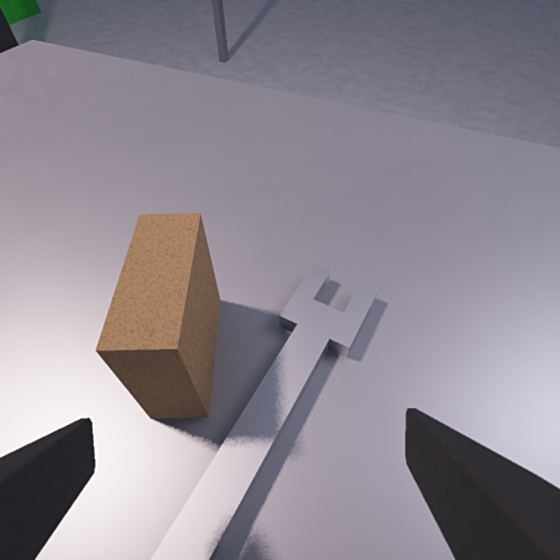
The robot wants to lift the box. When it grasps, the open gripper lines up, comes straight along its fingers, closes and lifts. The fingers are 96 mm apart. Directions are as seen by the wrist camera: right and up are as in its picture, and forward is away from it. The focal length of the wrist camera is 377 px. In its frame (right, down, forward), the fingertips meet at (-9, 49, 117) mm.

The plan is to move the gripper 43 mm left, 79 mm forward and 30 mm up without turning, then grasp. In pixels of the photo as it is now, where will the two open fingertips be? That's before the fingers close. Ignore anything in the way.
(86, 319) and (272, 314)

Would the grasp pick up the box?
Yes

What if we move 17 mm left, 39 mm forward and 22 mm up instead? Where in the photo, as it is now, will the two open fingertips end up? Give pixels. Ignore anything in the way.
(99, 349) and (332, 342)

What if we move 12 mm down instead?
(94, 483) and (405, 475)

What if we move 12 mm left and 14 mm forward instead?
(78, 426) and (355, 418)

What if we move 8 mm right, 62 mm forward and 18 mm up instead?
(176, 348) and (379, 342)
